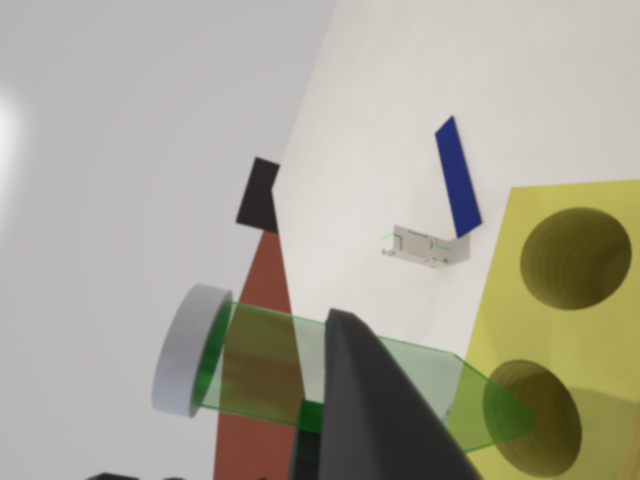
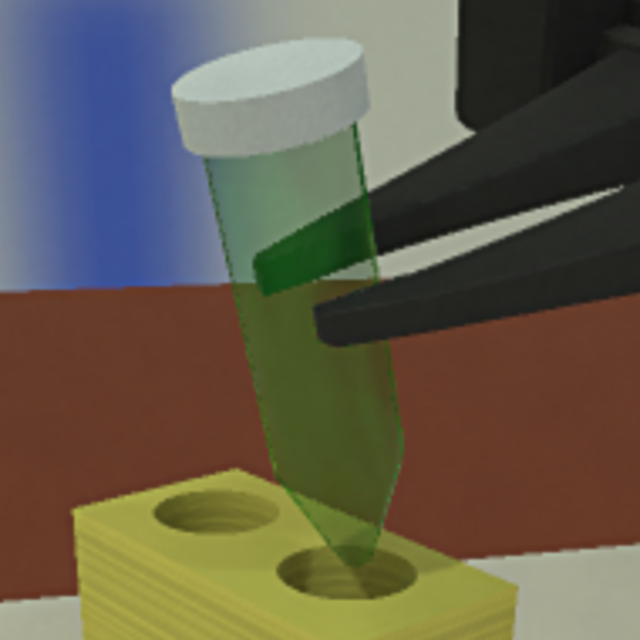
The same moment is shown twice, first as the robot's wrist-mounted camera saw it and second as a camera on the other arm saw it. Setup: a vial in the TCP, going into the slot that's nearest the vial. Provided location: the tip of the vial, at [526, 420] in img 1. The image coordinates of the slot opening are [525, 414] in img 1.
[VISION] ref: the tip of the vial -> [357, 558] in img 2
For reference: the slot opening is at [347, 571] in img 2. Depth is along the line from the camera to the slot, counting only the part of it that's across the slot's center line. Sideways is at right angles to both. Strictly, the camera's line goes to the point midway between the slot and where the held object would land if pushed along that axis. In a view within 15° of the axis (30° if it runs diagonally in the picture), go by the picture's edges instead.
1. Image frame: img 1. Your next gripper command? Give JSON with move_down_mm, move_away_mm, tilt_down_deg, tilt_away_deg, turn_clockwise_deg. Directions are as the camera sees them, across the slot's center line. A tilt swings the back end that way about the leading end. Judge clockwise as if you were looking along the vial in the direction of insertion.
{"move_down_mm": -1.2, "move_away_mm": 1.6, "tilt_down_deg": 6, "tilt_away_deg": -14, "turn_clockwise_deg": 0}
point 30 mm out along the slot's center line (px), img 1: [418, 403]
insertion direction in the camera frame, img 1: [0.91, 0.24, 0.33]
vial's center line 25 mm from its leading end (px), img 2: [332, 425]
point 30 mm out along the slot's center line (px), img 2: [353, 394]
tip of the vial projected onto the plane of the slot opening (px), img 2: [356, 569]
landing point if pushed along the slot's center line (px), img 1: [532, 421]
